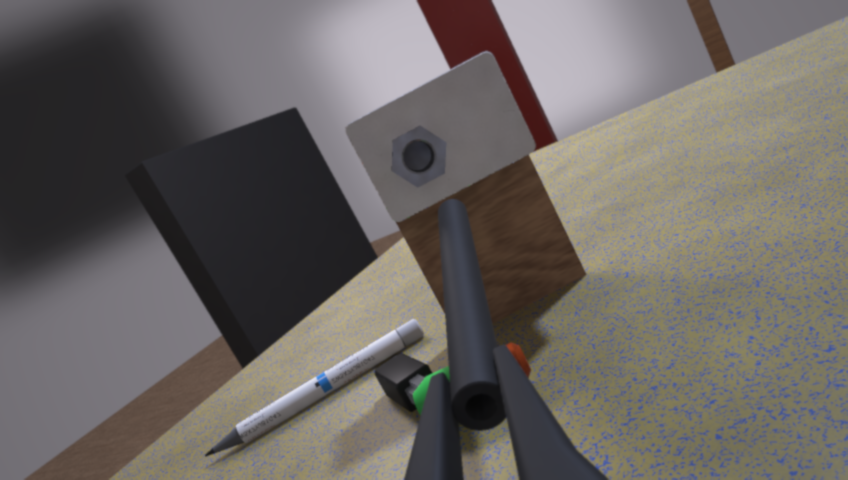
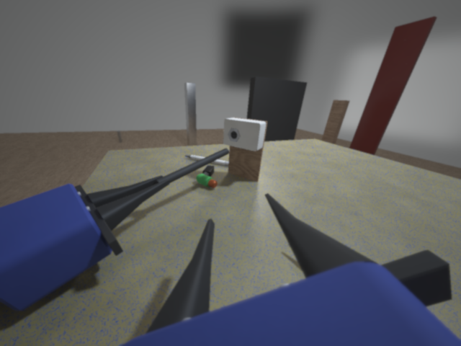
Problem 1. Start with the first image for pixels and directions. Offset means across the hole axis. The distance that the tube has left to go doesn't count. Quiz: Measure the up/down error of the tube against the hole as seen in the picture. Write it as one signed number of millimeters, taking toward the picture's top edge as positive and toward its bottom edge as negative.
-22.2 mm
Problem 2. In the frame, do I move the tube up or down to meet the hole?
up
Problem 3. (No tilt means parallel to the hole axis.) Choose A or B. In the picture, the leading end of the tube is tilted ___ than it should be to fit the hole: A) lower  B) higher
B
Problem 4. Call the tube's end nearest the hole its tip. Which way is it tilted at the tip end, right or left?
right
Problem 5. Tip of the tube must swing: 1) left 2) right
1
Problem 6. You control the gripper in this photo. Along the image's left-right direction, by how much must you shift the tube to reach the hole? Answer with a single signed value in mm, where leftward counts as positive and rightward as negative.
+12.3 mm
